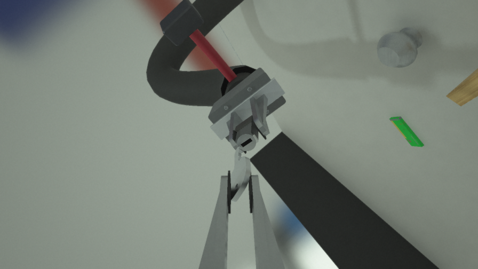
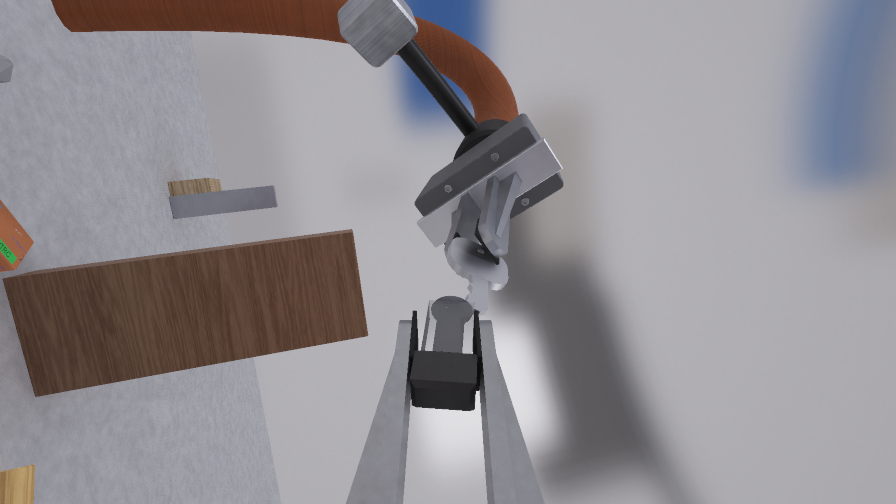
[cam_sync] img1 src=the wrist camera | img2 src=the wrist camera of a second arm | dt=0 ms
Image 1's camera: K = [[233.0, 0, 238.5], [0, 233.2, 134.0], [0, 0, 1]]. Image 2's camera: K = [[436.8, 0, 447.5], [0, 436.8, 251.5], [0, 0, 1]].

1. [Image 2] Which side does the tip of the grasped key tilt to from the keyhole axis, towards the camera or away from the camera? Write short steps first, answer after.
Tip at [475, 312]
30 mm back along its center line: [477, 268]
If it were straight, that would be at [477, 260]
The difference has a component of 7.9 px away from the camera
At about 1.94 px/mm, that's 7.9 / 1.94 = 4.1 mm
Its back end leans asin(4.1 / 30) = 8° that way, so its tip points towards the camera
=> towards
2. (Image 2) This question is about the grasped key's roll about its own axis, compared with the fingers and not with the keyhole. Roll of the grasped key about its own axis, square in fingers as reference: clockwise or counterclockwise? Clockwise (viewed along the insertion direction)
clockwise
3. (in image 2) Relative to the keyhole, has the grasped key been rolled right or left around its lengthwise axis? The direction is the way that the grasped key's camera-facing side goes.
right
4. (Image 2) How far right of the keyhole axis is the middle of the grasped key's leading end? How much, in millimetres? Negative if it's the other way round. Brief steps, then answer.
Tip at [475, 312], keyhole at [451, 311]
Gap along the axis ≈ 0.4 mm
Pushed straight in, it lands at [475, 313]
Its miss has a component of 23.9 px right
Scale that way ≈ 2.88 px/mm
Offset = 23.9 / 2.88 = 8.3 mm
=> 8.3
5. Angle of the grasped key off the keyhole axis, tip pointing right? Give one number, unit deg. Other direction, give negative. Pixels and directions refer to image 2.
0
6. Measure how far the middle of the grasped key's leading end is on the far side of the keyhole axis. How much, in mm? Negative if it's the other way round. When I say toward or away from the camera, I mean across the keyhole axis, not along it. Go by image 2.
0.0
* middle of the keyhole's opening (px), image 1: [246, 142]
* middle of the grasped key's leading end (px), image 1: [238, 148]
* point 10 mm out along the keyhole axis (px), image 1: [246, 148]
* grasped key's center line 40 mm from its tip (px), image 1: [238, 184]
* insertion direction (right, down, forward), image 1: [0.07, -0.41, 0.91]
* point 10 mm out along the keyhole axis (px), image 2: [453, 292]
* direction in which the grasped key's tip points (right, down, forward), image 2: [-0.08, 0.48, -0.87]
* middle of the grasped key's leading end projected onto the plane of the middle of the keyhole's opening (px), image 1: [238, 148]
